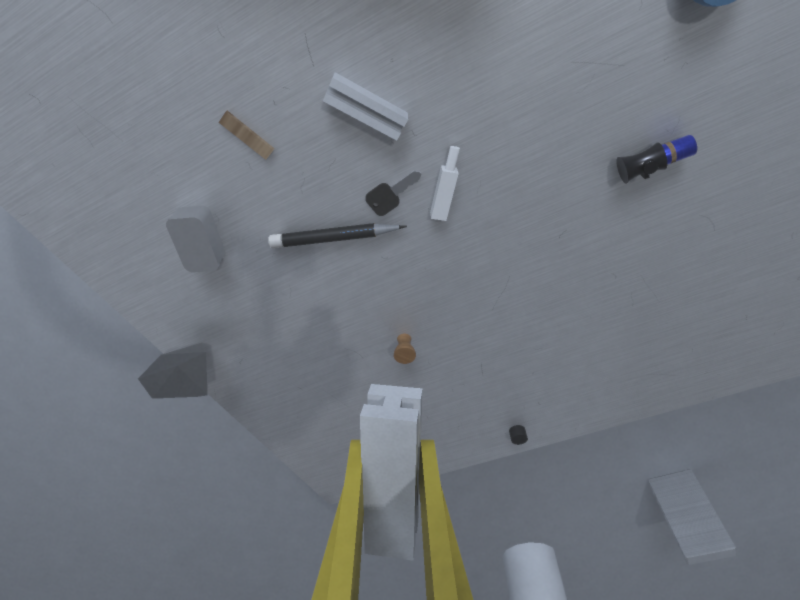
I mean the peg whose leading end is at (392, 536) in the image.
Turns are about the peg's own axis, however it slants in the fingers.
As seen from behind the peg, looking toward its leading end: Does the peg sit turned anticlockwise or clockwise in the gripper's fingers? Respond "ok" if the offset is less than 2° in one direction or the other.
Clockwise

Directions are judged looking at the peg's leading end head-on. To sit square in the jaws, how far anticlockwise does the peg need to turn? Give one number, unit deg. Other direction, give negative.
-9.0

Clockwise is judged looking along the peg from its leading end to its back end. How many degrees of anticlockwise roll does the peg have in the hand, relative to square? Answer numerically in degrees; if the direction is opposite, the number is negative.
9.0

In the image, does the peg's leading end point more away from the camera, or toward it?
Away
